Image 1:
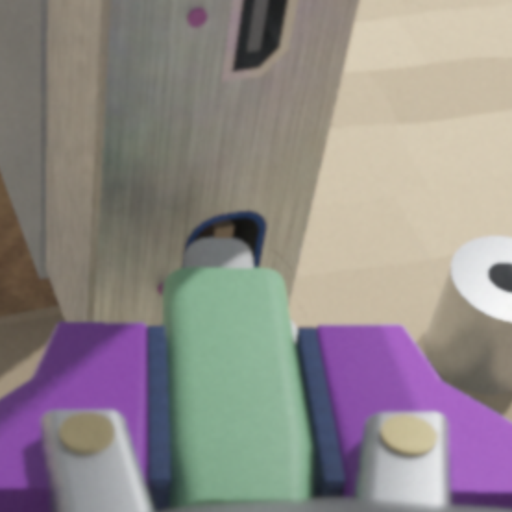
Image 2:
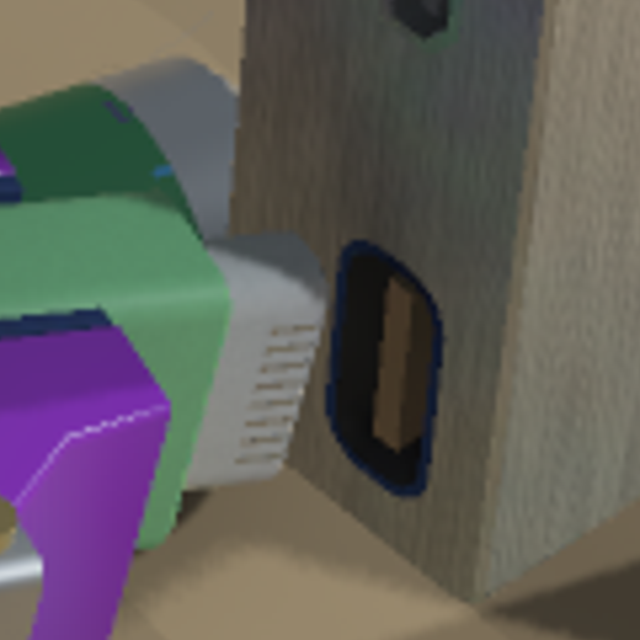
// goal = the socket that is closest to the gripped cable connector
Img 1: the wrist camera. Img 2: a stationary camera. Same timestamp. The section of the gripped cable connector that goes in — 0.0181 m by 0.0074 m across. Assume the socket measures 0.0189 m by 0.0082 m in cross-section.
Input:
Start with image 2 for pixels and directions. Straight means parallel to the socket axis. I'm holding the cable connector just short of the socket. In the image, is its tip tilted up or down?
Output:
Down
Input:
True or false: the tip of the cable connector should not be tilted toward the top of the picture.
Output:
False
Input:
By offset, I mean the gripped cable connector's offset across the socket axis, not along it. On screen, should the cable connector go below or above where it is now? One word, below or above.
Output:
below
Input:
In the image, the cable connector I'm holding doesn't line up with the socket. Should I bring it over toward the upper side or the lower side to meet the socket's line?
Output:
lower
